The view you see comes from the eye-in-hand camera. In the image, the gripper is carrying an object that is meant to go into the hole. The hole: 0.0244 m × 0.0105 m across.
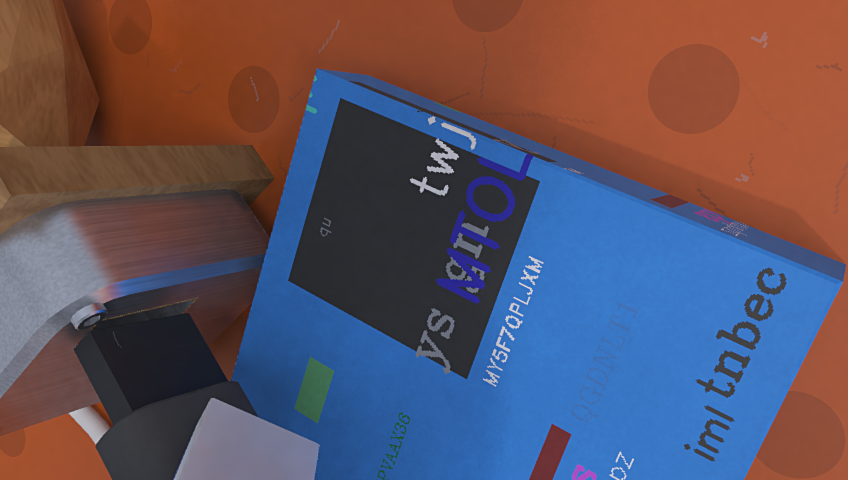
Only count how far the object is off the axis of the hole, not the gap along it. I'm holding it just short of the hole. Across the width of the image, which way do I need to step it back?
To the right.
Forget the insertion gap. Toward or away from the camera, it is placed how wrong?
Too much toward the camera
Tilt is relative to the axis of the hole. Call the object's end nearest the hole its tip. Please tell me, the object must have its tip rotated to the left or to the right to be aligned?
To the left.
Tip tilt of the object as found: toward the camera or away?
As found, the tip is tilted 2° away from the camera.
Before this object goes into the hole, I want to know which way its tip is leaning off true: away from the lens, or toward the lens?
Away from the lens
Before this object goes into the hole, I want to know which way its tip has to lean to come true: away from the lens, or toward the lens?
Toward the lens
